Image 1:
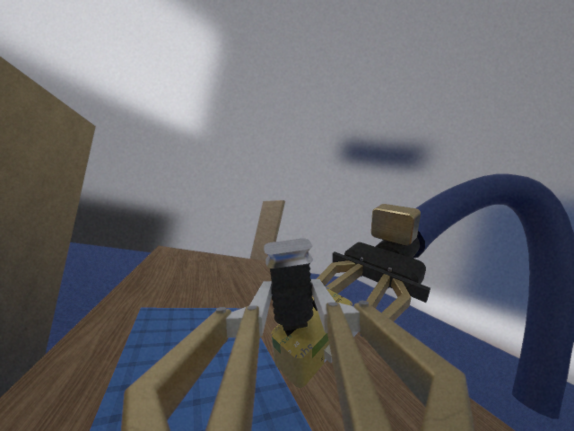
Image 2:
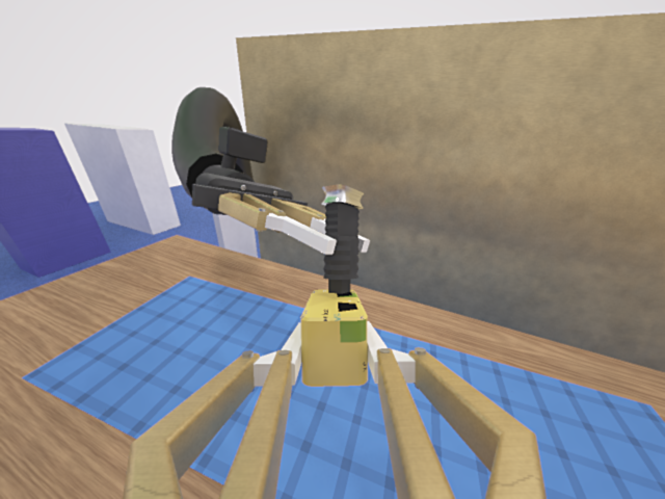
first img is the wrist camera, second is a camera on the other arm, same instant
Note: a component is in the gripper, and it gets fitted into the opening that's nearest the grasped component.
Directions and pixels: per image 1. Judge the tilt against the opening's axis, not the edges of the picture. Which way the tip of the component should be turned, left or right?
It should be turned to the left.
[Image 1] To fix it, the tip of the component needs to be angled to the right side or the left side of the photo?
It needs to be angled to the left side.
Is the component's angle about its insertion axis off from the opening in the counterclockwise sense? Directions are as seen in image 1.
No.
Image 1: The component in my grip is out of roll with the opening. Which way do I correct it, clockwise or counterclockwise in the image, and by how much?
Counterclockwise, by 36°.
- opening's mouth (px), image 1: [292, 324]
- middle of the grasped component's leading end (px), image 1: [294, 324]
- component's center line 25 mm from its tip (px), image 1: [292, 299]
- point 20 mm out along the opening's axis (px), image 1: [291, 304]
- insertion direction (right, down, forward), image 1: [0.04, 0.93, 0.37]
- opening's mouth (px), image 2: [344, 293]
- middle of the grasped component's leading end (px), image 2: [340, 291]
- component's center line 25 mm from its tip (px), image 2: [341, 255]
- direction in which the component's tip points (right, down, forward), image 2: [-0.02, 1.00, 0.06]
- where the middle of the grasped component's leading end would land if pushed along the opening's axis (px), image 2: [341, 293]
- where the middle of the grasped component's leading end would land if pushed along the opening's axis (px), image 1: [294, 326]
